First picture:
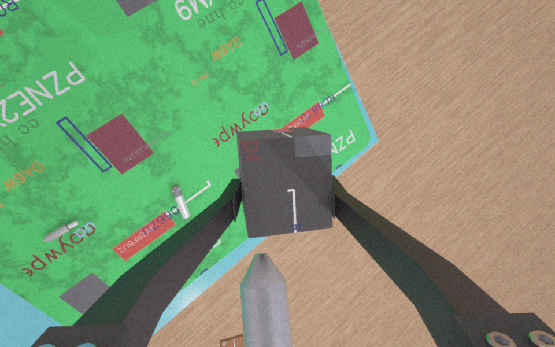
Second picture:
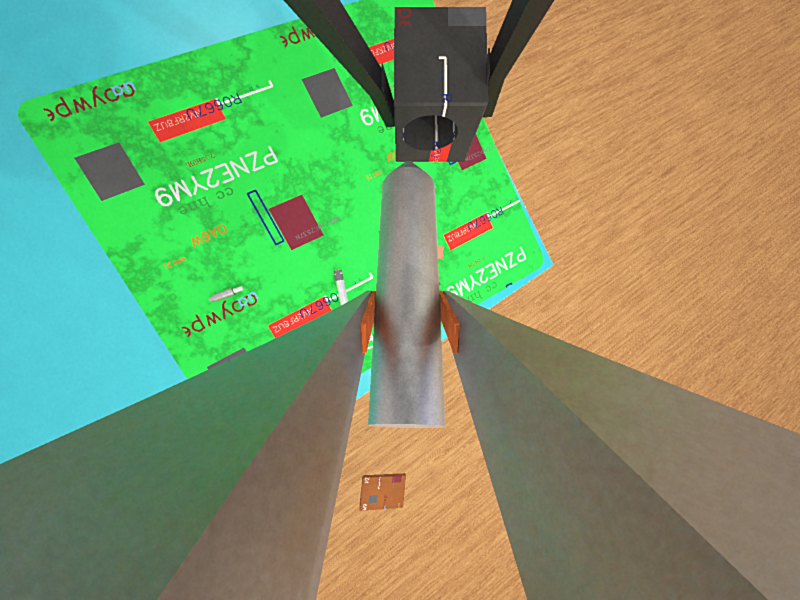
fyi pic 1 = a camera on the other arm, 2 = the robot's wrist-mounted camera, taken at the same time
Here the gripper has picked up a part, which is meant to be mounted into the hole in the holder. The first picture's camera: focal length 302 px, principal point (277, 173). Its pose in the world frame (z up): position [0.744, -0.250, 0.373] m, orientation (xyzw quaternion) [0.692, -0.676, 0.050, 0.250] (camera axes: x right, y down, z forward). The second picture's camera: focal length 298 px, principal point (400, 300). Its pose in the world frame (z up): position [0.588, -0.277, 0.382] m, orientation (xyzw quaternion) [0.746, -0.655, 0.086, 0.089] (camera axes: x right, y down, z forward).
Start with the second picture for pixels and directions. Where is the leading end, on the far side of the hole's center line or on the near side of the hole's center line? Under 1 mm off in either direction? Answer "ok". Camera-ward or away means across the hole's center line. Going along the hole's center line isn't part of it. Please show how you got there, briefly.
The second picture: leading end at (408, 166), hole at (429, 134)
The first picture: leading end at (260, 253), hole at (277, 218)
Let g be the gap along the axis, d the offset away from the second picture's camera, and s the offset to the right in the second picture
s ≈ -10.8 mm
In the second picture it looks 13.3 mm out along the axis: 0.84 g + 0.55 d + 0.02 s = 13.3
In the first picture it looks 18.4 mm out along the axis: 0.93 g - 0.37 d - 0.03 s = 18.4
Solving: g = 18.2 mm, d = -3.2 mm
=> Near side

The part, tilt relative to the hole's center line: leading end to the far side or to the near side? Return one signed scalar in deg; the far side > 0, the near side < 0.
21

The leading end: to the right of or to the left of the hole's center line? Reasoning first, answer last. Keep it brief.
Leading end at (408, 166), hole at (429, 134)
Gap along the axis ≈ 18.2 mm
Pushed straight in, it lands at (408, 131)
Its miss has a component of 21.3 px left
Scale that way ≈ 1.98 px/mm
Offset = 21.3 / 1.98 = 10.8 mm
=> Left

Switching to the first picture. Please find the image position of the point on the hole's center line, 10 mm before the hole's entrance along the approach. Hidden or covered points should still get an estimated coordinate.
(278, 235)

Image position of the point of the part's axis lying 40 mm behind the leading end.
(267, 331)

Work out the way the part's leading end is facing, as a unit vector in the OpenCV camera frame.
[-0.09, -0.99, 0.14]

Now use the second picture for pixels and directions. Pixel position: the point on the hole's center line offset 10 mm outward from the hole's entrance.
(429, 153)

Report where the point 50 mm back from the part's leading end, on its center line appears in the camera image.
(407, 249)

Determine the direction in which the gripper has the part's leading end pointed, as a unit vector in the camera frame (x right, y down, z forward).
[0.02, -0.90, 0.43]

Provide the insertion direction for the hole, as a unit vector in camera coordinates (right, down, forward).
[0.00, -1.00, 0.08]

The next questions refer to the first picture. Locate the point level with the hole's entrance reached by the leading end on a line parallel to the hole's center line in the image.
(258, 222)
